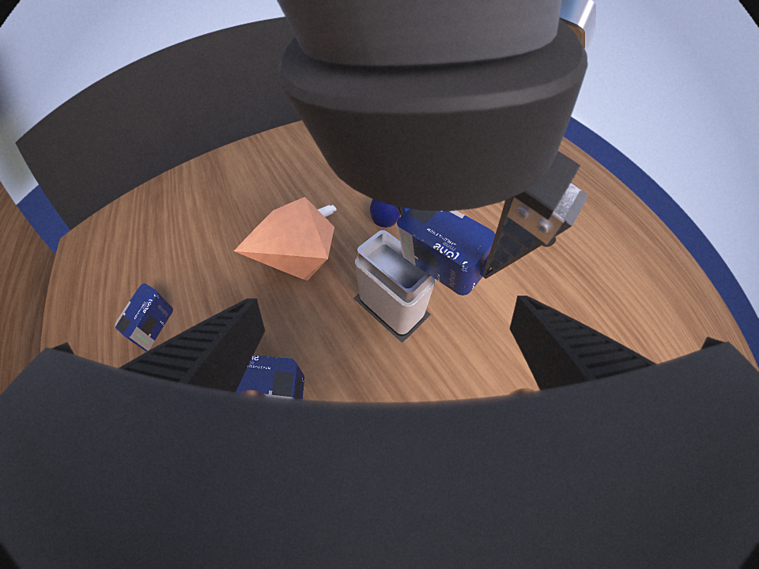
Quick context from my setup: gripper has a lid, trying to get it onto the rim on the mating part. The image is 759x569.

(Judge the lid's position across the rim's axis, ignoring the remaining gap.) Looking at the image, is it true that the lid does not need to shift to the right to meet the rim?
Yes

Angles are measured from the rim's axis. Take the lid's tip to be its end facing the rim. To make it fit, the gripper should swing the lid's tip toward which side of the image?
Left

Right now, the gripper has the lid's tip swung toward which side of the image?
Right

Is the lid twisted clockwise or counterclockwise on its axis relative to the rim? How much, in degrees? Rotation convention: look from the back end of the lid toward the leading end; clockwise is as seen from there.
0.8° counterclockwise

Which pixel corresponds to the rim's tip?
(395, 259)

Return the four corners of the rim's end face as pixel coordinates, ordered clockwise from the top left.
(354, 249), (382, 228), (437, 269), (409, 295)

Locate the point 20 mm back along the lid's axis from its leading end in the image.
(445, 242)

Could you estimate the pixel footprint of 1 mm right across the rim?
1.4

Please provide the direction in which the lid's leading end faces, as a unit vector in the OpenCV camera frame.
[0.17, 0.50, 0.85]

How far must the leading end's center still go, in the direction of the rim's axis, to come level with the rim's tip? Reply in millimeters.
5 mm

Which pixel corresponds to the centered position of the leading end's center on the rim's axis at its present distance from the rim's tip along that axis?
(395, 254)

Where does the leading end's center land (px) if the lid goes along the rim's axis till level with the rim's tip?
(443, 263)

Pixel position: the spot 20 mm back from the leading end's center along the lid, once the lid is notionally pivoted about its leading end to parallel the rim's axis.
(450, 241)

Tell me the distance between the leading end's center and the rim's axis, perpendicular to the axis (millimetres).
35
